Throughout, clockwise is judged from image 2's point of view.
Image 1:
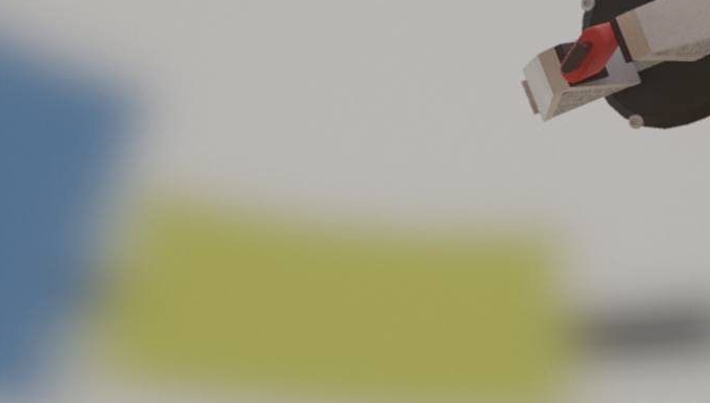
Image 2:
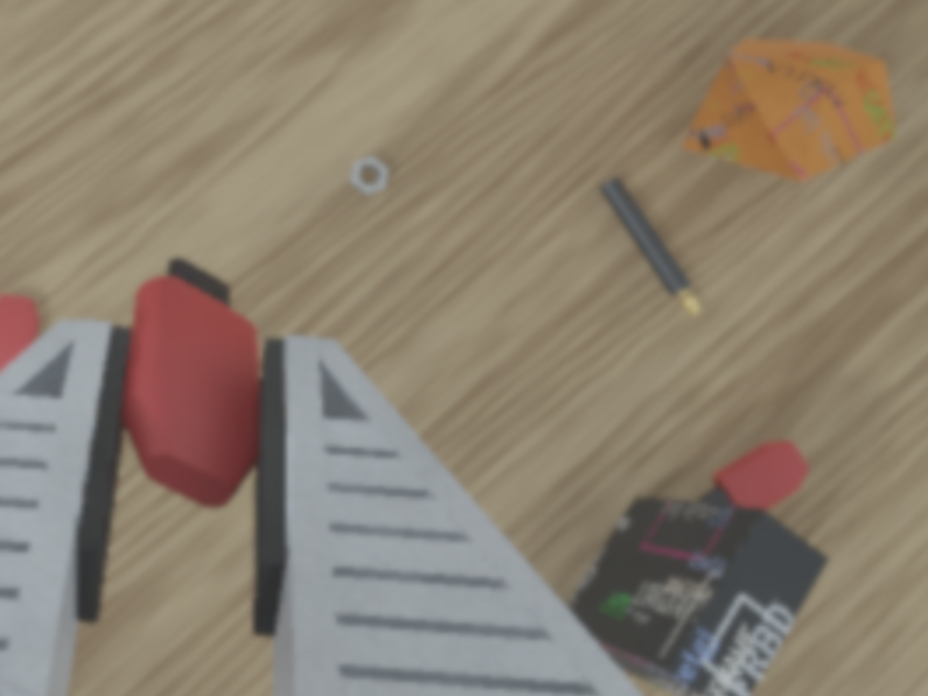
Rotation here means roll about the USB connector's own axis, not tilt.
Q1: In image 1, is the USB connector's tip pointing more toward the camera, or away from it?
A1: Toward

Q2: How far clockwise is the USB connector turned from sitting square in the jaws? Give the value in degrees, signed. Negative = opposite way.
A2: +31
